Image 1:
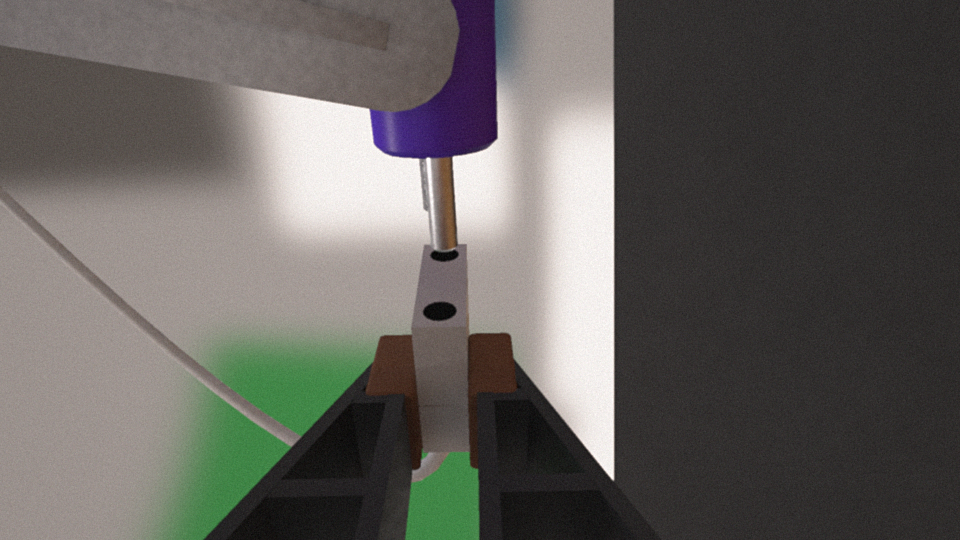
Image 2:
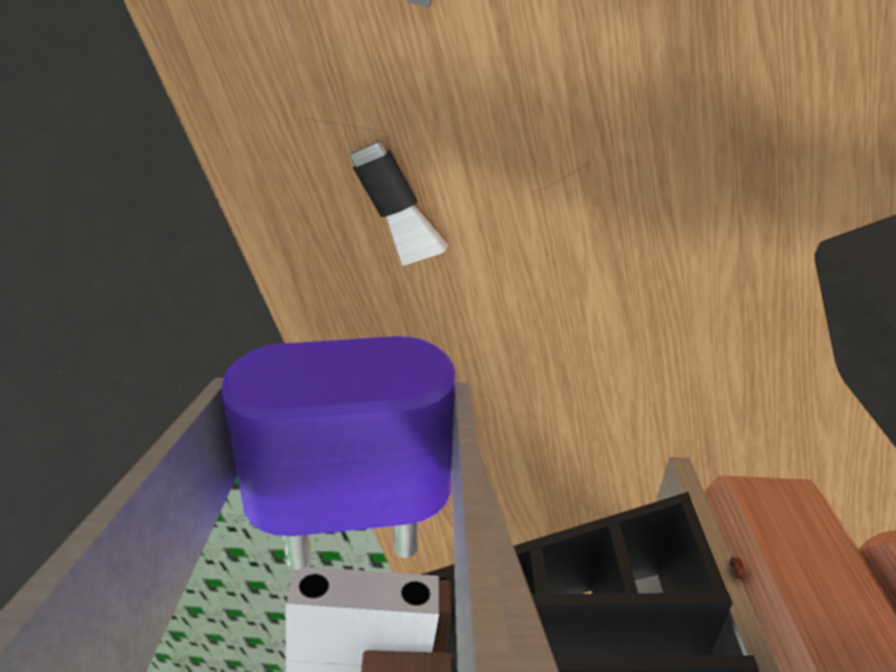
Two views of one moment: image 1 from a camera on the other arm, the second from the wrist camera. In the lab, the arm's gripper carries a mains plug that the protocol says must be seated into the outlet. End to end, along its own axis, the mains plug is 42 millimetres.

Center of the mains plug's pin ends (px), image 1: (439, 227)
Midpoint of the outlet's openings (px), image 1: (442, 280)
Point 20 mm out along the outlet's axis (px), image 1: (436, 174)
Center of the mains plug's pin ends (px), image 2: (353, 555)
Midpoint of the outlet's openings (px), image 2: (365, 589)
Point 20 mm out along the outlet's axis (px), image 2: (372, 513)
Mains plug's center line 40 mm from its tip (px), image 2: (341, 378)
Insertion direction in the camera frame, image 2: [-0.12, 0.84, 0.53]
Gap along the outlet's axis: 9.3 mm
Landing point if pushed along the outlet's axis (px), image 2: (350, 589)
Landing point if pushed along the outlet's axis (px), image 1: (441, 272)

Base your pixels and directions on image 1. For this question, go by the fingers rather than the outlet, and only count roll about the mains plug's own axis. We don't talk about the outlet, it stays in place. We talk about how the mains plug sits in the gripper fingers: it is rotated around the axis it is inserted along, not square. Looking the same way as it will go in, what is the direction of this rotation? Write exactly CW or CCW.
CCW

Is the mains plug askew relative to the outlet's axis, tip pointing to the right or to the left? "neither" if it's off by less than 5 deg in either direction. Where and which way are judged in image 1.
neither

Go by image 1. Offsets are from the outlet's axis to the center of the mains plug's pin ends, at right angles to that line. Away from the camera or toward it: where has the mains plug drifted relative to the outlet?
Away from it

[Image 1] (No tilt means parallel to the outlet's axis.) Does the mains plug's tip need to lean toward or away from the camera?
It needs to lean away from the camera.

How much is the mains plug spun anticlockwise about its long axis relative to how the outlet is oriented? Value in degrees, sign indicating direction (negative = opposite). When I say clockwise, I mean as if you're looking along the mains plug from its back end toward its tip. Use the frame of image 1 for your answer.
8

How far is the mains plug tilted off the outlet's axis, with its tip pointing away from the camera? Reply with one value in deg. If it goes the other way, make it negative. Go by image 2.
1
